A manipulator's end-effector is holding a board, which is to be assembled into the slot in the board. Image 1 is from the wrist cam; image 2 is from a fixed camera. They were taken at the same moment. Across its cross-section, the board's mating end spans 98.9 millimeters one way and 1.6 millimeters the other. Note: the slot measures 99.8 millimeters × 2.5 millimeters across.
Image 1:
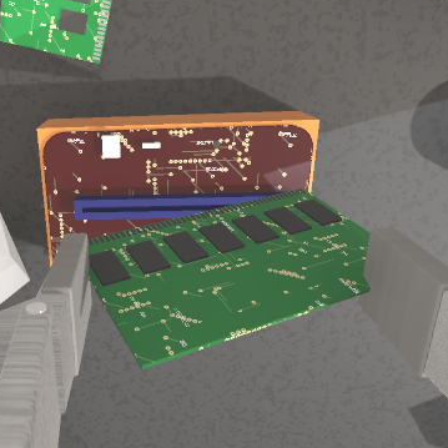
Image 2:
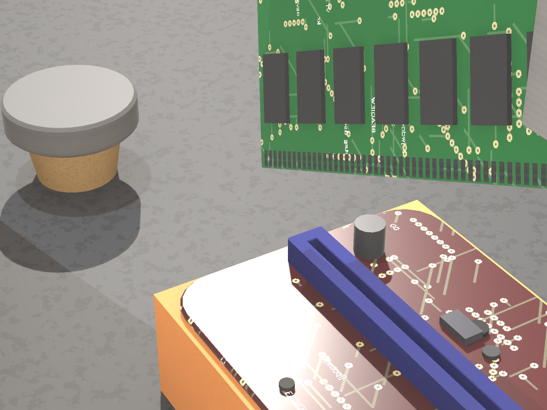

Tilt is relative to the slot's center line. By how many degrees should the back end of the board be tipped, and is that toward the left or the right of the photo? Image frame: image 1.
20°, toward the left.
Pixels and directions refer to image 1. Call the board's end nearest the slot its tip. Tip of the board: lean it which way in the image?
Right
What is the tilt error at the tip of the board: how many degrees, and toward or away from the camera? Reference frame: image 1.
21° toward the camera
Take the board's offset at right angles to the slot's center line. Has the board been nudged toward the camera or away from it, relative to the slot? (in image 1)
Toward it
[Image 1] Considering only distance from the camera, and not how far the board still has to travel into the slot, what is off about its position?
It is too close to the camera
